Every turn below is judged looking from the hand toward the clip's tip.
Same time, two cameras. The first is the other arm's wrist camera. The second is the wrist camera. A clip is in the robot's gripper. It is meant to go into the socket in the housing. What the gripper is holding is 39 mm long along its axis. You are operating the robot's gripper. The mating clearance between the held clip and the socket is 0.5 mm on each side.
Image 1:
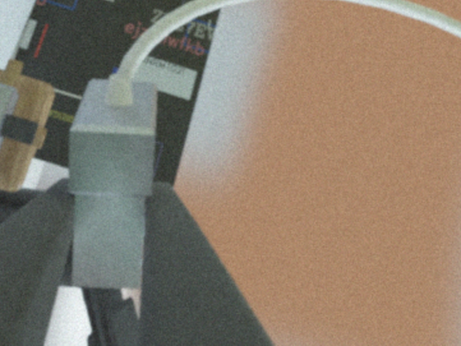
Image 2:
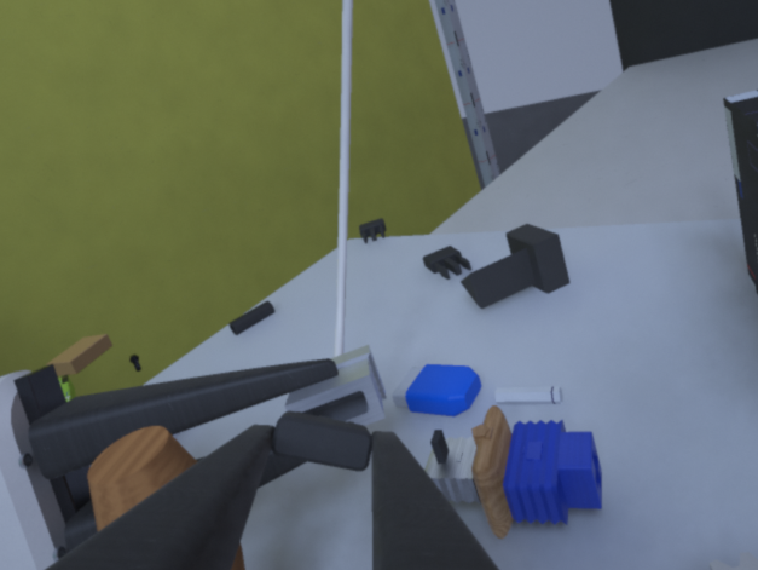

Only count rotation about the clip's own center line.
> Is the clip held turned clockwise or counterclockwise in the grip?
Clockwise
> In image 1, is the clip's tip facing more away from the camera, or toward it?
Toward
